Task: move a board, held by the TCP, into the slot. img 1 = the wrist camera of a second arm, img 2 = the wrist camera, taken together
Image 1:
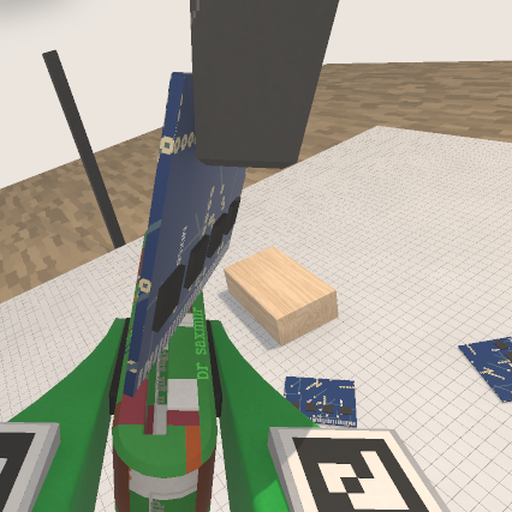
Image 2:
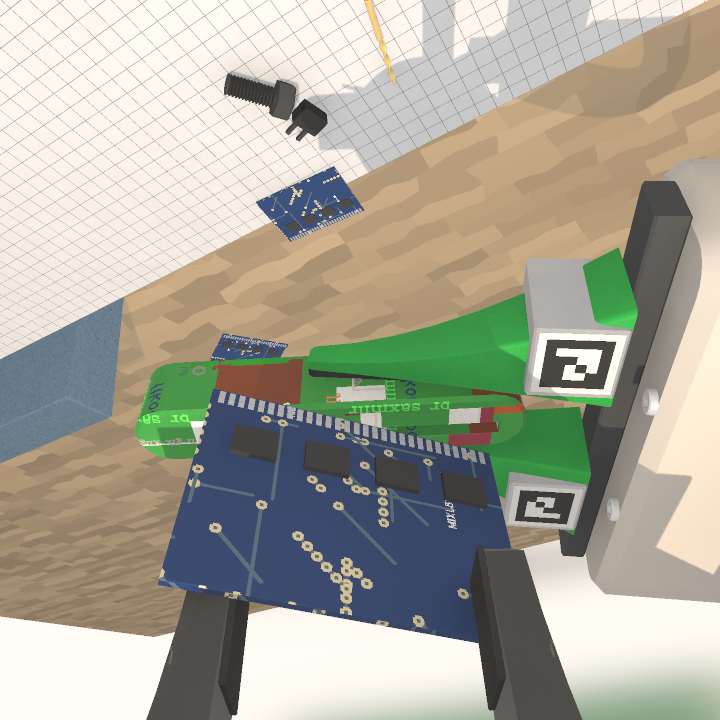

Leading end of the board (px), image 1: (191, 300)
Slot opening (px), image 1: (161, 310)
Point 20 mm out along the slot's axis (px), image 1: (163, 224)
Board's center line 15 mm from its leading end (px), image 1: (204, 236)
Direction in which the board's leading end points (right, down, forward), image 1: [-0.17, 0.91, 0.38]
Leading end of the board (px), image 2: (355, 424)
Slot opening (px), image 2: (357, 434)
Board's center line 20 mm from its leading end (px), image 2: (355, 494)
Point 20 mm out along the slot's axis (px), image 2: (358, 511)
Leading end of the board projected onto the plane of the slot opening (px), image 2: (354, 415)
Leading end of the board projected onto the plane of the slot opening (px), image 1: (190, 310)
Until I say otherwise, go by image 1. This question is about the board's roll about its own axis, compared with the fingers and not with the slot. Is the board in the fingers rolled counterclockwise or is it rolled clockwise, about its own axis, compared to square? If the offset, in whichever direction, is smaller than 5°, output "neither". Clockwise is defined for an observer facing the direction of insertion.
Clockwise
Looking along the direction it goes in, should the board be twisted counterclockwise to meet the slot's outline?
Yes.
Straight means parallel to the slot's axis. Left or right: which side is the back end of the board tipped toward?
Right
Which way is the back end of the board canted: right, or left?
It's canted right.
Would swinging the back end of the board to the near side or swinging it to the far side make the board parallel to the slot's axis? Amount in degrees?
0°
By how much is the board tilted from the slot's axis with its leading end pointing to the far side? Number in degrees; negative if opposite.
0
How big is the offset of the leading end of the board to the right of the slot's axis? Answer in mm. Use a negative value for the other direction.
6.2
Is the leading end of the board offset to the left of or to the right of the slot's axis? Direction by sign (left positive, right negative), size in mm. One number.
-6.2
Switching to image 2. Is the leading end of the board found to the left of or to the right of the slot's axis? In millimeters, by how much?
0.4 mm left
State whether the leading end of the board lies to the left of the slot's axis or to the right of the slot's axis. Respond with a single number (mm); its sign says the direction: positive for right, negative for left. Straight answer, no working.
-0.4
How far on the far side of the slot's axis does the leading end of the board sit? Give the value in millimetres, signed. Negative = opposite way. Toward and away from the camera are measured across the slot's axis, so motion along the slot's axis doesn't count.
-6.2
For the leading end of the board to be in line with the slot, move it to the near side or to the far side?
Far side
